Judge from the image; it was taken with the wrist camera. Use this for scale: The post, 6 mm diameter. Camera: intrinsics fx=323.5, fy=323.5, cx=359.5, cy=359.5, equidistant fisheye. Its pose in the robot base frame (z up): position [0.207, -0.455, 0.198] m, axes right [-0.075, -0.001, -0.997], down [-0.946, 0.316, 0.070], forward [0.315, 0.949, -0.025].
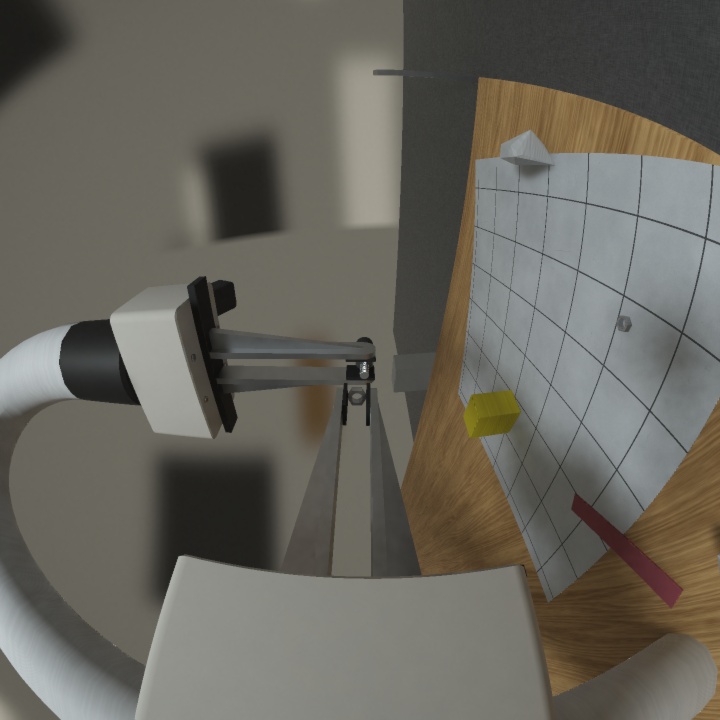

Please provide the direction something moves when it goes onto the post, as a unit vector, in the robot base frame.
[0.77, 0.64, -0.07]

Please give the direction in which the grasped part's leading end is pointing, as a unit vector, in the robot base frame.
[0.66, 0.75, -0.01]

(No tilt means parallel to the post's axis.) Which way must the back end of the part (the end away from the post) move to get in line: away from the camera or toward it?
Away from the camera

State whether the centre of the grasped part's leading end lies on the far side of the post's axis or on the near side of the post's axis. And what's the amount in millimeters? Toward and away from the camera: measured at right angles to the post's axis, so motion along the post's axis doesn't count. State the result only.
far side, 1 mm

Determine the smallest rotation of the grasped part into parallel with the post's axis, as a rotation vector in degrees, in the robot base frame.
[-3, 2, -9]
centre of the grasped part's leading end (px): (356, 394)
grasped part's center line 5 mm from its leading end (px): (357, 398)
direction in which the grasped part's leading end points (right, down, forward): [-0.04, -0.39, 0.92]
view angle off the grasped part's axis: 29°
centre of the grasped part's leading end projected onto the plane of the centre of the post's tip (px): (357, 376)
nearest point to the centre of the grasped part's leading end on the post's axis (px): (364, 392)
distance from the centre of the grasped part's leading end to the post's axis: 4 mm
